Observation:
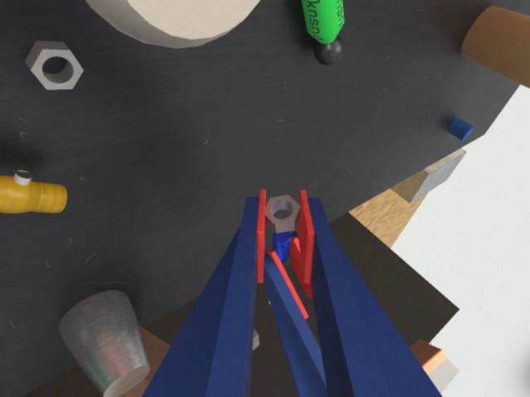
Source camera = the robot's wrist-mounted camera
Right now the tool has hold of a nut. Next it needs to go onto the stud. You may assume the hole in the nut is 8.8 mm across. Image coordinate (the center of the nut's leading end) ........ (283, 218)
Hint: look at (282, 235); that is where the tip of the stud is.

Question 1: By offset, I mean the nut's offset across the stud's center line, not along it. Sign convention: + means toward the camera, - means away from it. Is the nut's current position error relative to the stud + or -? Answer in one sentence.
The error is -.
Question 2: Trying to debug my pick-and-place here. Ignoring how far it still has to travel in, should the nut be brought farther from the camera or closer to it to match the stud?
Closer
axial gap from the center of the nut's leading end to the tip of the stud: 9.3 mm
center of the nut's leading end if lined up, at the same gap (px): (282, 226)
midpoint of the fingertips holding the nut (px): (282, 211)
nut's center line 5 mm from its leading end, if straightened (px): (283, 212)
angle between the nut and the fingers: 59.4°
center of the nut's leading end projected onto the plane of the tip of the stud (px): (282, 227)
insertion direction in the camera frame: [0.00, 0.49, 0.87]
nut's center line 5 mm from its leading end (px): (282, 211)
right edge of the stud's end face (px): (291, 236)
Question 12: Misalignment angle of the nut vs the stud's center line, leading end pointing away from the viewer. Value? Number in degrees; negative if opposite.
-5.2
